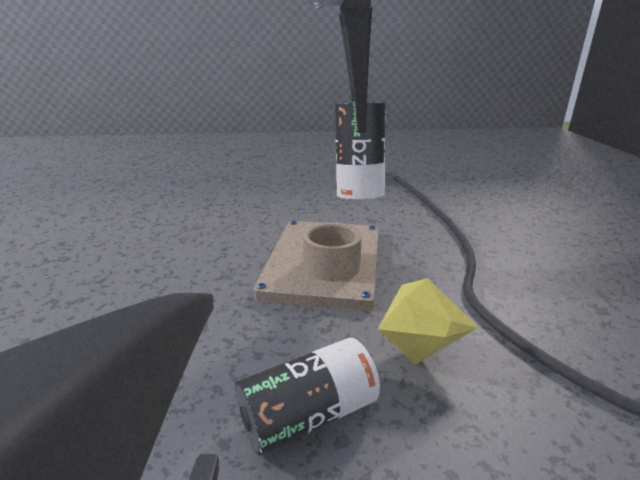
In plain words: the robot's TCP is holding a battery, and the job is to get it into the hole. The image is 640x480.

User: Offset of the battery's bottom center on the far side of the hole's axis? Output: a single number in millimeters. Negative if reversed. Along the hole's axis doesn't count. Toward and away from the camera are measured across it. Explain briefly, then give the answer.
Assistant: Bottom at [360, 195], hole at [332, 234]
Gap along the axis ≈ 31.3 mm
Pushed straight in, it lands at [358, 235]
Its miss has a component of 0.1 px towards the camera
Scale that way ≈ 0.6 px/mm
Offset = 0.1 / 0.6 = 0.2 mm
So: -0.2

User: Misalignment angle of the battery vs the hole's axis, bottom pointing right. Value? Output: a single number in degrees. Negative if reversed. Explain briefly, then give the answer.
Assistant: Bottom at [360, 195]
30 mm back along its center line: [360, 151]
If it were straight, that would be at [362, 152]
The difference has a component of 2.0 px left
At about 1.5 px/mm, that's 2.0 / 1.5 = 1.3 mm
Its back end leans asin(1.3 / 30) = 2° that way, so its bottom points right
So: 2

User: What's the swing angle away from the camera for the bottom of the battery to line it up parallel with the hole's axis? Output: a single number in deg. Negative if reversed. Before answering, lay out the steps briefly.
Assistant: If it were straight, the battery would be seen about 69° from end-on
It's seen about 80° from end-on
Its back end leans 80 - 69 = 11° away from the camera, so its bottom points towards the camera
So: 11

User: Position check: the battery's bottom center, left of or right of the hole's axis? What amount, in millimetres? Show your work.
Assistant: Bottom at [360, 195], hole at [332, 234]
Gap along the axis ≈ 31.3 mm
Pushed straight in, it lands at [358, 235]
Its miss has a component of 26.7 px right
Scale that way ≈ 1.37 px/mm
Offset = 26.7 / 1.37 = 19.5 mm
So: Right, 19.5 mm

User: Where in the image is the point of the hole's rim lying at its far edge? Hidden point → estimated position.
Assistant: [333, 224]

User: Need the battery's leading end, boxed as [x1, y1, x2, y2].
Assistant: [337, 191, 384, 199]

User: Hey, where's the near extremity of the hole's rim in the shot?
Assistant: [331, 245]

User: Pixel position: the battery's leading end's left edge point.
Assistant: [337, 195]

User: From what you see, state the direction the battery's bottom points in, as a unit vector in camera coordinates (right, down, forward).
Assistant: [0.04, 0.96, 0.28]

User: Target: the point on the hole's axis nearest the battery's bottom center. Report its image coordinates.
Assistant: [332, 194]
